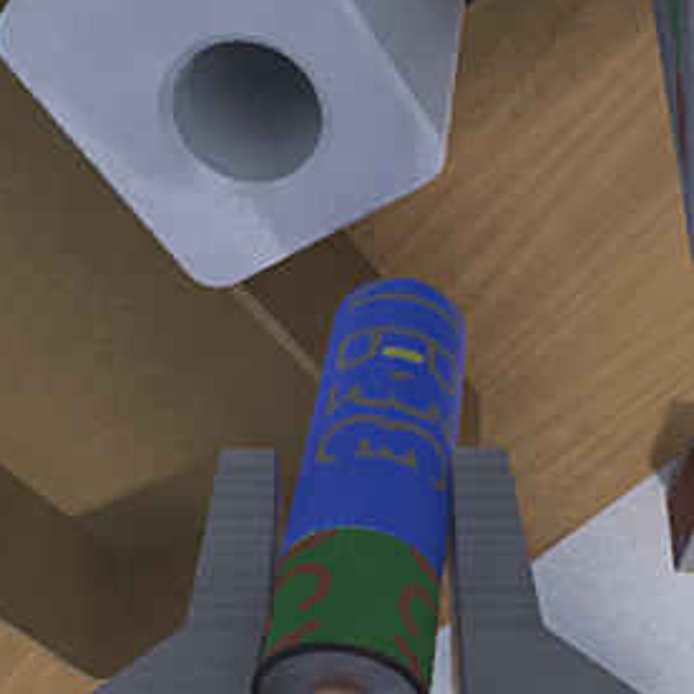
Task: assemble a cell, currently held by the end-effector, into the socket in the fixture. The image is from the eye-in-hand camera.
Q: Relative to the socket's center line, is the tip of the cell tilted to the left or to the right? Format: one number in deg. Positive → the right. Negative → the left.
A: 1

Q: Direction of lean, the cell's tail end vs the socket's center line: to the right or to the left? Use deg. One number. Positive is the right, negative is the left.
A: -1

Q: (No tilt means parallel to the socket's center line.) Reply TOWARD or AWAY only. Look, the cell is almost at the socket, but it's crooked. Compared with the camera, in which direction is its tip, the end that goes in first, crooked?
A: AWAY

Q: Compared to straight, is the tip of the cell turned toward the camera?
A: No

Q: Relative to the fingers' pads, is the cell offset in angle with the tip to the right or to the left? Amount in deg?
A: right, 7°

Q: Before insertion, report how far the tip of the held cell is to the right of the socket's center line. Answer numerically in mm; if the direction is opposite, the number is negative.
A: 20

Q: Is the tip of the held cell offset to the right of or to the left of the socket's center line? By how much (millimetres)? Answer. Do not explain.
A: right, 20 mm

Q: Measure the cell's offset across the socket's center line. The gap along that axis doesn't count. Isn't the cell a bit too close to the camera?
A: No

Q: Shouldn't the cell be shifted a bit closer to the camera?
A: Yes
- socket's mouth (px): (245, 121)
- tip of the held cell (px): (400, 332)
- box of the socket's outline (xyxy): [169, 47, 320, 188]
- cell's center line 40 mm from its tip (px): (354, 610)
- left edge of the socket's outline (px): (169, 102)
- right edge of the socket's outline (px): (319, 139)
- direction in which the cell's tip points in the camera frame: [0.13, -0.72, 0.68]
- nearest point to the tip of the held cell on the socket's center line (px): (240, 136)
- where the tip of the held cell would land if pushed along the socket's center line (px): (402, 316)
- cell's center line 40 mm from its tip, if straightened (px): (358, 624)
